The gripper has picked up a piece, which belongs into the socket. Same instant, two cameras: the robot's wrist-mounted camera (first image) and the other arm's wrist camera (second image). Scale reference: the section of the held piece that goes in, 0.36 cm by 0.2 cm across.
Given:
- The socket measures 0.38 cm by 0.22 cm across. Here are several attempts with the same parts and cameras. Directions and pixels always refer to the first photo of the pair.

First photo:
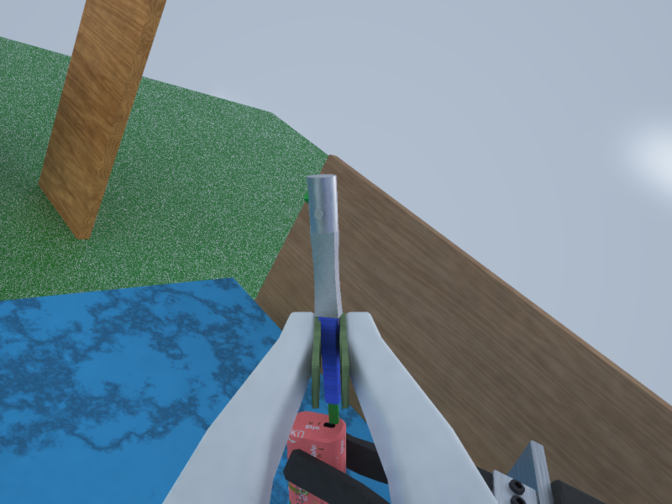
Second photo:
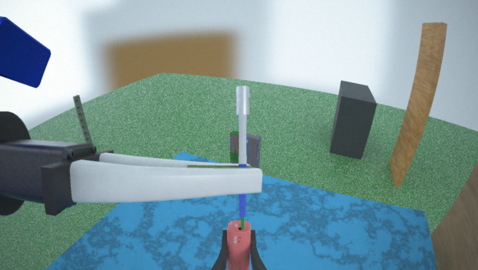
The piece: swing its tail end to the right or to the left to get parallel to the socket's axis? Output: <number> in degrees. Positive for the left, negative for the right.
-2
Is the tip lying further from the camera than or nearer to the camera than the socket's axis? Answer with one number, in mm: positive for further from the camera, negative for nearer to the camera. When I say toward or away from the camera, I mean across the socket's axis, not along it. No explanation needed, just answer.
+0.8
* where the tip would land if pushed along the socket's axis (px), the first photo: (334, 423)
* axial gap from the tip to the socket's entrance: 0.7 mm

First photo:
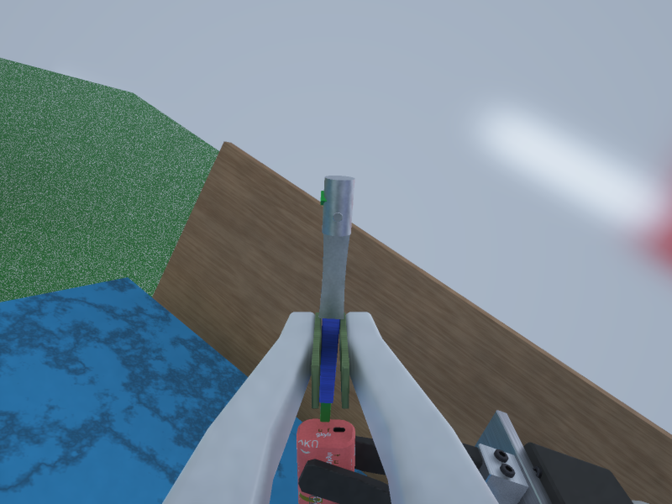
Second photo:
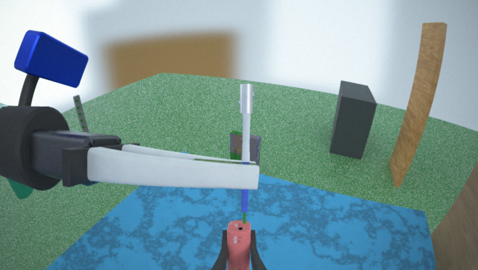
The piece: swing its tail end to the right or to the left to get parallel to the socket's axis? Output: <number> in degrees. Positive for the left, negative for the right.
+3
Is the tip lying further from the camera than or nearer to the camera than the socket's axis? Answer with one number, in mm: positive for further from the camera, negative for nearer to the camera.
+2.5
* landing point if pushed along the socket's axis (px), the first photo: (324, 425)
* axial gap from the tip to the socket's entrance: 2.0 mm
